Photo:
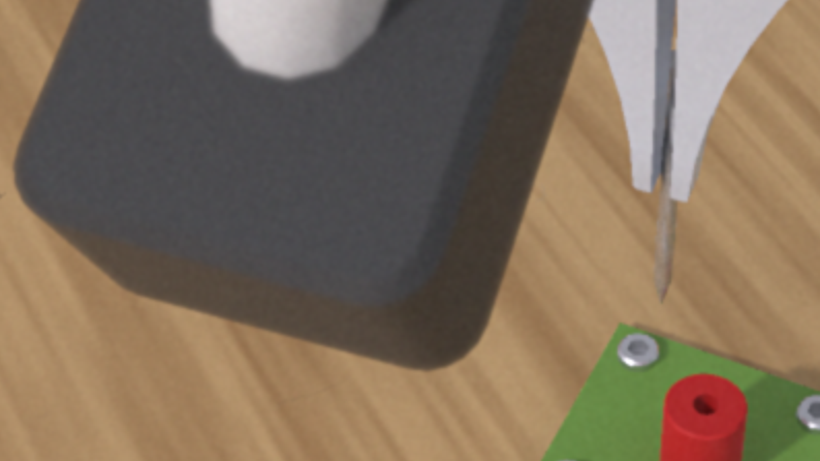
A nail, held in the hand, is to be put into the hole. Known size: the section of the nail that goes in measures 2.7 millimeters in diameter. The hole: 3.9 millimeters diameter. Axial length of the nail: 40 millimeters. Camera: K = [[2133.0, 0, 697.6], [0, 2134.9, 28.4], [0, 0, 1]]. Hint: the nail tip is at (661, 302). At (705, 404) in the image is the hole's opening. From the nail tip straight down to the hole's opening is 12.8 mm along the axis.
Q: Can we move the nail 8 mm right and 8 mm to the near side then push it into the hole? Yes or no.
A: No. Swing the nail's back end 16° to the near side, pivoting on its tip. Then make that move, and push it straight in.

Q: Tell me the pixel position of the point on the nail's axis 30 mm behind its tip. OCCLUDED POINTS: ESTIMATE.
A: (673, 120)

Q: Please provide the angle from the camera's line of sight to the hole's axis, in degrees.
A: 39°

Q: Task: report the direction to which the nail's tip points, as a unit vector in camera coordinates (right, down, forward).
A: [-0.07, 0.91, 0.41]

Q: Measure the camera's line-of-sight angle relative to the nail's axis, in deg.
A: 58°
